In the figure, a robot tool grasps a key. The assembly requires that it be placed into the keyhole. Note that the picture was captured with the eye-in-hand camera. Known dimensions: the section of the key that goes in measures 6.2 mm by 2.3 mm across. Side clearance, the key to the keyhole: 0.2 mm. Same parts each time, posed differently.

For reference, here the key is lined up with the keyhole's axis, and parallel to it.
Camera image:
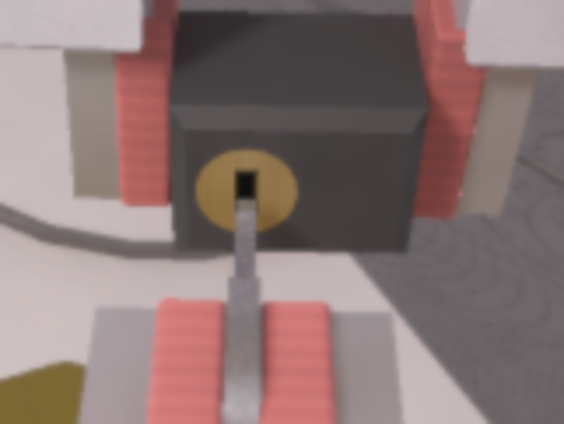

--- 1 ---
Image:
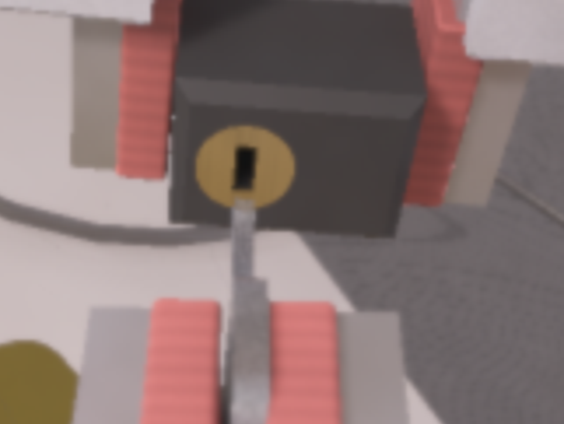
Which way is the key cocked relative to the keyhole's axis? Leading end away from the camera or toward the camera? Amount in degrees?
0°
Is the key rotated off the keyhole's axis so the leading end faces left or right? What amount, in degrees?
0°
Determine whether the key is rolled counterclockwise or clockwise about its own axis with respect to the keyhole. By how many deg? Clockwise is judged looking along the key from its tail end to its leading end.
0°
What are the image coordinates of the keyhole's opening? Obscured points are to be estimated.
[244, 168]
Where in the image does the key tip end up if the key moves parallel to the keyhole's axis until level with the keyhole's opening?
[244, 169]
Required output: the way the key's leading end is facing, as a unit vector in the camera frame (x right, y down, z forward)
[0.02, -0.74, 0.68]
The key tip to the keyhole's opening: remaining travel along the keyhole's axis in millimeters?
7.3 mm

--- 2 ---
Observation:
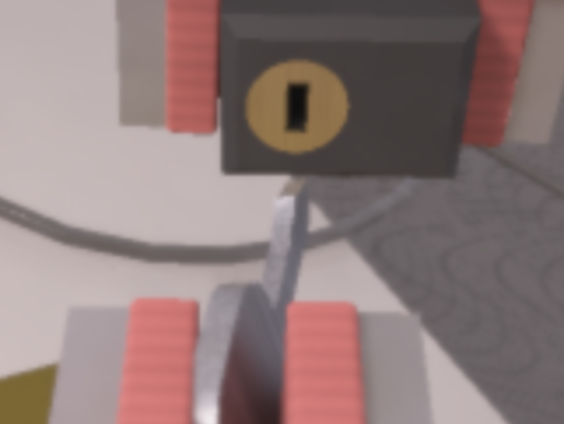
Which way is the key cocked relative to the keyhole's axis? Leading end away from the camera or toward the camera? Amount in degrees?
9° toward
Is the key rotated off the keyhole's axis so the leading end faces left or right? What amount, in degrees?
10° right
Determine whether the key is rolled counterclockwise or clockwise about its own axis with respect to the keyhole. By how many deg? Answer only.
16° counterclockwise
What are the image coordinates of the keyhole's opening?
[296, 107]
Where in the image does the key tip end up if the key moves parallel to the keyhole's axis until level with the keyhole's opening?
[296, 139]
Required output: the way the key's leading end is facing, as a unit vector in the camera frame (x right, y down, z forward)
[0.19, -0.80, 0.57]
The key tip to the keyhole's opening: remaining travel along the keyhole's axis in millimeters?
10.2 mm

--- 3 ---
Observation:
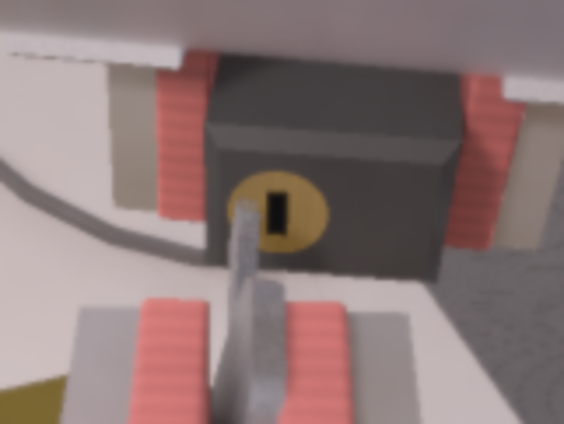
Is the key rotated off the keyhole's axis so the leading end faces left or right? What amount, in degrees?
5° left
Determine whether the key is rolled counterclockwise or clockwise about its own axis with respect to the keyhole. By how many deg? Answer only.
12° clockwise
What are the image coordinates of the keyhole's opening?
[277, 213]
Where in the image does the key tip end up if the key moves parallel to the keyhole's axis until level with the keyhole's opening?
[247, 193]
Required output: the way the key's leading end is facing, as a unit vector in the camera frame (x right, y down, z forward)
[0.03, -0.74, 0.68]
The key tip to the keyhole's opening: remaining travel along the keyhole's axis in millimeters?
2.3 mm
